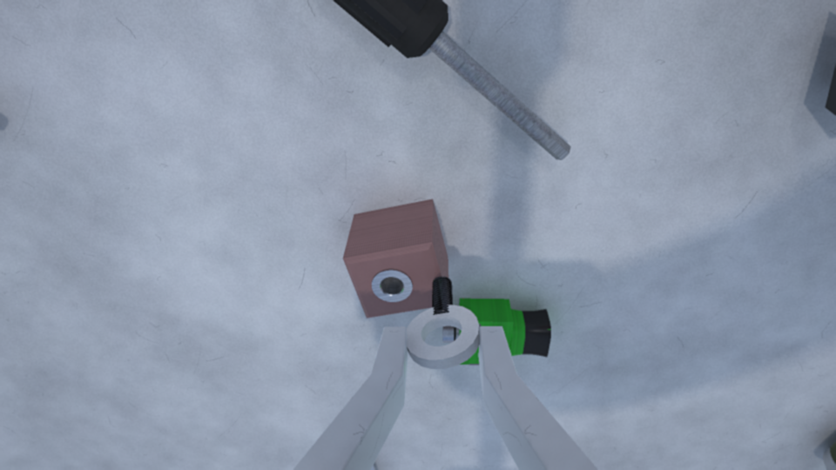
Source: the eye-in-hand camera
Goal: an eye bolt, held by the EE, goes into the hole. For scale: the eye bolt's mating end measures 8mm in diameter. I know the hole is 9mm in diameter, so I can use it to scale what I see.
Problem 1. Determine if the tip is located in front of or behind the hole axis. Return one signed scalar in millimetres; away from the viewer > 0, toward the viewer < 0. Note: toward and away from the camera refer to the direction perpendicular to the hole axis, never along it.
-4

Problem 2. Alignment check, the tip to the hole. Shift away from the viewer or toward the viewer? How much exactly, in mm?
4 mm away
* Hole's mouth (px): [391, 286]
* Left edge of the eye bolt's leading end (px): [432, 282]
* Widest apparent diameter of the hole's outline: 23 px
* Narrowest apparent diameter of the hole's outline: 17 px
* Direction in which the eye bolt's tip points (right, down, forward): [0.03, -0.56, 0.83]
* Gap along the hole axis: 1 mm
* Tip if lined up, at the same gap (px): [391, 288]
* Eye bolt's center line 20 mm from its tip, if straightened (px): [442, 318]
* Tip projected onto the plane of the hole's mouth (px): [442, 281]
